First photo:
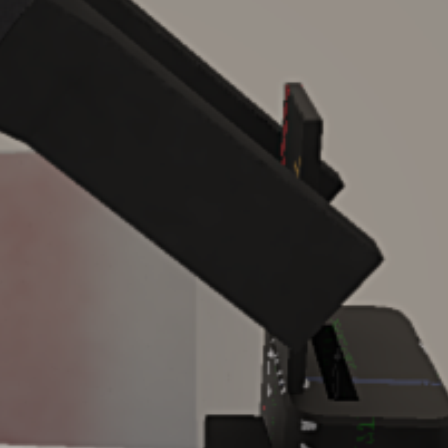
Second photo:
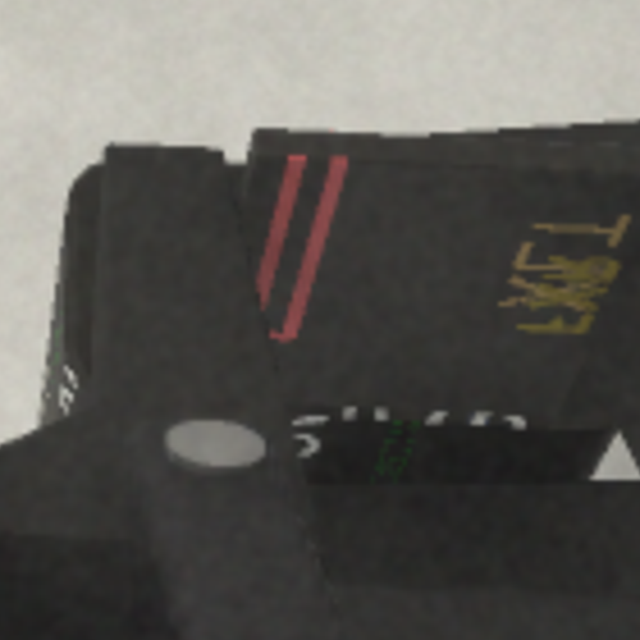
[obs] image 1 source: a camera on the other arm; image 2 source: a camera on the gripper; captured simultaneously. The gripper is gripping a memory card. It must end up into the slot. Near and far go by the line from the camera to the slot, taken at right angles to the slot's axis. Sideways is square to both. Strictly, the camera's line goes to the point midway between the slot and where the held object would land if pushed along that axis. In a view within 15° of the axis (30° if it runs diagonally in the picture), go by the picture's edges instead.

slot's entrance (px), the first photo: [331, 359]
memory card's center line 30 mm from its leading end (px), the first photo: [301, 116]
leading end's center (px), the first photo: [285, 355]
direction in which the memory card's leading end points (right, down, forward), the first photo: [0.00, 0.94, 0.34]
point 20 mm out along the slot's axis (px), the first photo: [343, 203]
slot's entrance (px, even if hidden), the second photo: [377, 323]
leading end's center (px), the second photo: [374, 395]
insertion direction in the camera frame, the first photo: [0.00, 0.94, 0.34]
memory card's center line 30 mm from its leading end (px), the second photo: [457, 169]
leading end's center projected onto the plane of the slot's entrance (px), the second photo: [373, 396]
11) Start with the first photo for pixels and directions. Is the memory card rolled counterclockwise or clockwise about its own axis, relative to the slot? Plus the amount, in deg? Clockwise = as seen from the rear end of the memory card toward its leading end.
0°
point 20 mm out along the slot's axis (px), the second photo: [429, 176]
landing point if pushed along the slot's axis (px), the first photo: [285, 356]
